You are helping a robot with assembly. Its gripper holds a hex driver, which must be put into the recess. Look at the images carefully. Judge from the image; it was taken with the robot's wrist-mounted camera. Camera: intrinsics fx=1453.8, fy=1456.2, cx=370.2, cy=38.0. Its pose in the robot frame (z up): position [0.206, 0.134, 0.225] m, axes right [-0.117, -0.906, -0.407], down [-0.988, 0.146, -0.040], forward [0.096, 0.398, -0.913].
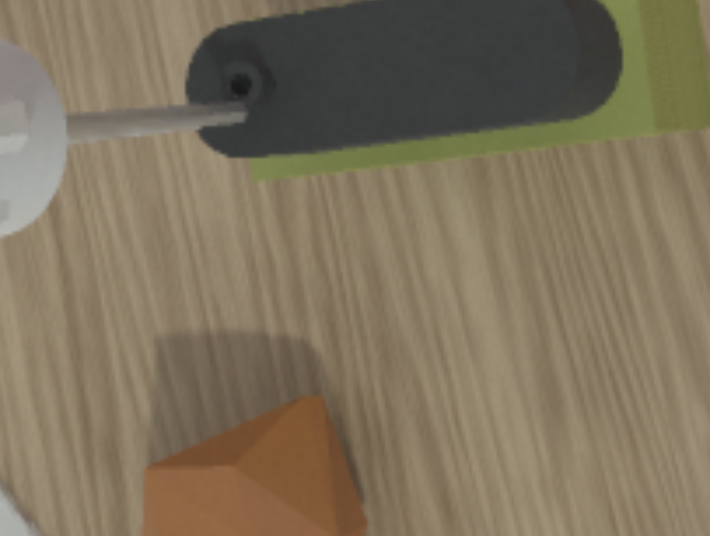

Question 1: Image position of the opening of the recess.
(240, 84)
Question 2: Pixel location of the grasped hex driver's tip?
(237, 112)
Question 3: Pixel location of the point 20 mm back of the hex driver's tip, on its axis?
(151, 120)
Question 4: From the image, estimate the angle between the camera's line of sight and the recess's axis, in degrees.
29 degrees
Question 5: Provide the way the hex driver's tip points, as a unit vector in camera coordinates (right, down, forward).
[0.40, 0.00, 0.92]
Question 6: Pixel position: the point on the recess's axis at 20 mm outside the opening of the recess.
(154, 82)
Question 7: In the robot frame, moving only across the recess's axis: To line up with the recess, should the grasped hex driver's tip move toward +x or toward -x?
+x
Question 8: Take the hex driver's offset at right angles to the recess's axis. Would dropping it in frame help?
No
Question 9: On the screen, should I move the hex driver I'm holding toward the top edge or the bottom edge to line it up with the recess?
top
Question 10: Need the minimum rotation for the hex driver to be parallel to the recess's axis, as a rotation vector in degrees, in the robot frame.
[0, 2, 0]
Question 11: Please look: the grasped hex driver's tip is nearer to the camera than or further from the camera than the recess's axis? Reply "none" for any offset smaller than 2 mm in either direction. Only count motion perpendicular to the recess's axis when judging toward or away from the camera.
none
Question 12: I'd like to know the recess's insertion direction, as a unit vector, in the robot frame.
[0.00, 0.00, -1.00]
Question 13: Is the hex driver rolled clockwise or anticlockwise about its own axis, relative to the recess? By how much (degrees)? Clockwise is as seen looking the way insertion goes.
Unclear from this view: probably between 31 degrees clockwise and 8 degrees anticlockwise. I'd look again from closer, or from another side.
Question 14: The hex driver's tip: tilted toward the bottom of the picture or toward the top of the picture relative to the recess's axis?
up
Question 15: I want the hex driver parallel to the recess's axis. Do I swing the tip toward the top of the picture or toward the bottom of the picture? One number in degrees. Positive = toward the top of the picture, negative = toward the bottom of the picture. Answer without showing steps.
-2
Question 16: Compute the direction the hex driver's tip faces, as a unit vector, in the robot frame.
[0.04, 0.00, -1.00]
